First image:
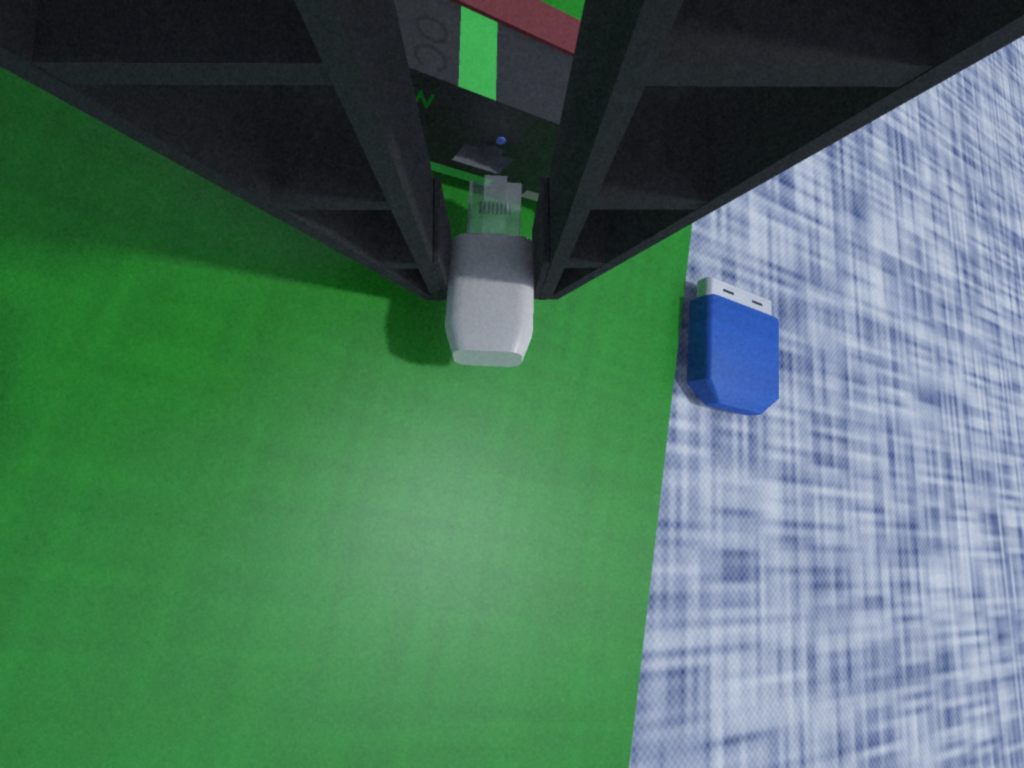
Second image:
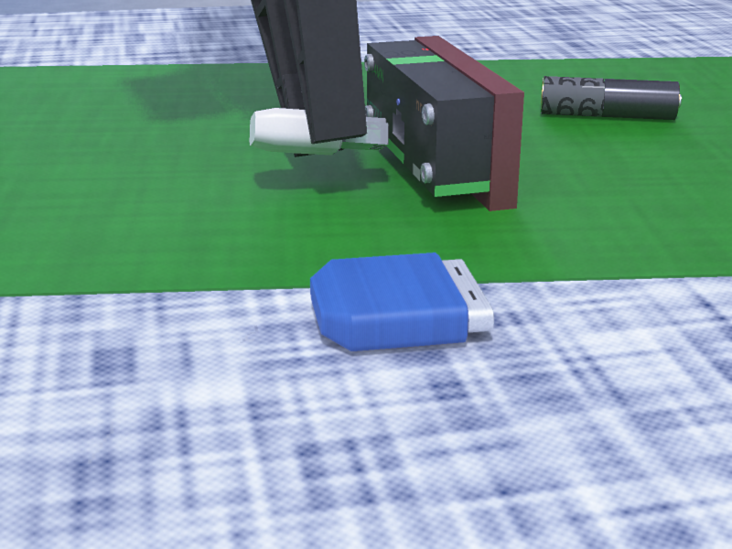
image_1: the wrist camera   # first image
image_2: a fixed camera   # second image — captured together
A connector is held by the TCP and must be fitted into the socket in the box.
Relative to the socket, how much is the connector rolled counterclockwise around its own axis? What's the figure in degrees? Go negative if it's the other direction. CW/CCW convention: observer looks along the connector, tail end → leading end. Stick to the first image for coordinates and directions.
27
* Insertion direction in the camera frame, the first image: [0.02, -0.99, 0.17]
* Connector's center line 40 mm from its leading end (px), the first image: x=487, y=352
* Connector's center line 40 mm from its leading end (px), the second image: x=256, y=129
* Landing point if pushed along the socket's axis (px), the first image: x=496, y=167
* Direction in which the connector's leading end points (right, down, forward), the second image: [0.97, 0.04, 0.22]
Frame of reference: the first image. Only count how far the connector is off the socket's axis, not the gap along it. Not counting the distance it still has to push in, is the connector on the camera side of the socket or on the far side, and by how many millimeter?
On the far side, 2.9 mm.
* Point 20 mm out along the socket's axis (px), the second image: x=337, y=133
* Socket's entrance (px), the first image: x=482, y=159
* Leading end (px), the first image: x=495, y=190
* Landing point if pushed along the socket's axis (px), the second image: x=402, y=135
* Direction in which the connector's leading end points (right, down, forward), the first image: [0.04, -0.95, 0.31]
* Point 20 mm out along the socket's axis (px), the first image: x=480, y=242
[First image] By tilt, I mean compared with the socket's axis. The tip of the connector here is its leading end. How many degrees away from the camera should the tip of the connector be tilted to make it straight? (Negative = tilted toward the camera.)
-8°
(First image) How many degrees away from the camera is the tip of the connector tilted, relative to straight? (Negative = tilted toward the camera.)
8°
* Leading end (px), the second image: x=384, y=137
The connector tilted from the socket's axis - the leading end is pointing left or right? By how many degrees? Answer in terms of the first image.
Right, 1°
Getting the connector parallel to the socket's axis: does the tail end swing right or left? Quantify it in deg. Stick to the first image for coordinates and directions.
Right, 1°
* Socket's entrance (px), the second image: x=398, y=128
